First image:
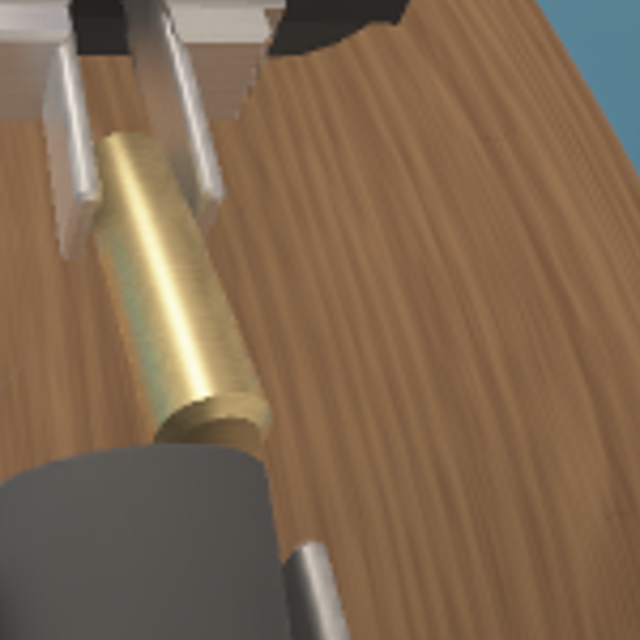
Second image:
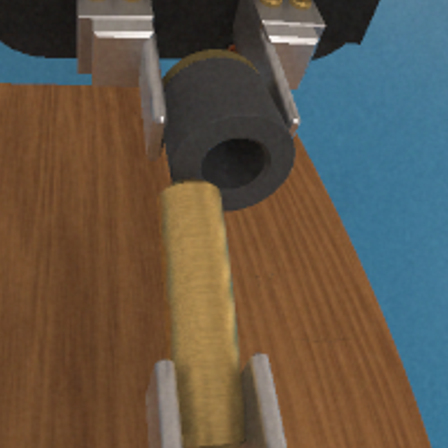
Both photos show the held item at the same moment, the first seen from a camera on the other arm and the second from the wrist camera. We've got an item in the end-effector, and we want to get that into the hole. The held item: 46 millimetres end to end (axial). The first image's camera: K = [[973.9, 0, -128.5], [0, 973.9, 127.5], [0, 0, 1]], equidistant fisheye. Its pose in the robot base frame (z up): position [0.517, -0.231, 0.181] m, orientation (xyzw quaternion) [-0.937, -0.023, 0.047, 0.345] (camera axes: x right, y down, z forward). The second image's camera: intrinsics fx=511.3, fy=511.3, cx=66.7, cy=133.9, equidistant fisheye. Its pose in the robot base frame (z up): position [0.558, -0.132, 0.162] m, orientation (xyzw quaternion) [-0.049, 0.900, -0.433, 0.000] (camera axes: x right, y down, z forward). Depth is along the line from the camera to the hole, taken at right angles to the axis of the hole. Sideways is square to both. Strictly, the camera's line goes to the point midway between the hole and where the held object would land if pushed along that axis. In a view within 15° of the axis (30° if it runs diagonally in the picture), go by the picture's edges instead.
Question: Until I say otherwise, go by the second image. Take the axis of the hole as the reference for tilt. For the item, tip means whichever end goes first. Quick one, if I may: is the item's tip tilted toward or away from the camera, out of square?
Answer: Toward
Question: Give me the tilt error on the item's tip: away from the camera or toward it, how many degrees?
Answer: Toward the camera, 18°
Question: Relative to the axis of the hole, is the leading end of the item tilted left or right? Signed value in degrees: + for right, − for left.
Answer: 6
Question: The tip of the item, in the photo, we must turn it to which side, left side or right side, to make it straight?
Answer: left
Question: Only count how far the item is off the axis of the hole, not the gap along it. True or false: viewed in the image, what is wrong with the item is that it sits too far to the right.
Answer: False
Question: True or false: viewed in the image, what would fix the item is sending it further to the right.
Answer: True
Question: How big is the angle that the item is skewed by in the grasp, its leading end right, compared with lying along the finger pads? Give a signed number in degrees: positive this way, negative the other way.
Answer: 0
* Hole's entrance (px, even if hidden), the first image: (123, 493)
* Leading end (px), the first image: (216, 448)
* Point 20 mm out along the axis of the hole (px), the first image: (99, 292)
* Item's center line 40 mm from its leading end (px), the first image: (130, 191)
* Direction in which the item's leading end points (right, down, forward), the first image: [-0.01, 0.53, -0.85]
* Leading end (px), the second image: (187, 189)
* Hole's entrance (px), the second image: (234, 167)
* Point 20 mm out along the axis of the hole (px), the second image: (260, 249)
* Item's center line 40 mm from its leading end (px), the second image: (207, 417)
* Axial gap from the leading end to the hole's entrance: 4.2 mm
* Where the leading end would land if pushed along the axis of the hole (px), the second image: (184, 174)
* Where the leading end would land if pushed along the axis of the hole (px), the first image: (223, 491)
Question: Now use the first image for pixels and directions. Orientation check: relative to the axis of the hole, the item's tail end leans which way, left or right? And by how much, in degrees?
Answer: Left, 6°
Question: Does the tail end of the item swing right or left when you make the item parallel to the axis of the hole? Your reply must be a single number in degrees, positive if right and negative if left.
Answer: 6
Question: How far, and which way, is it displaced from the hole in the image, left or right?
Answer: 8.7 mm right
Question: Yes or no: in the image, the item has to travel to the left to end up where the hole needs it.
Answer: Yes
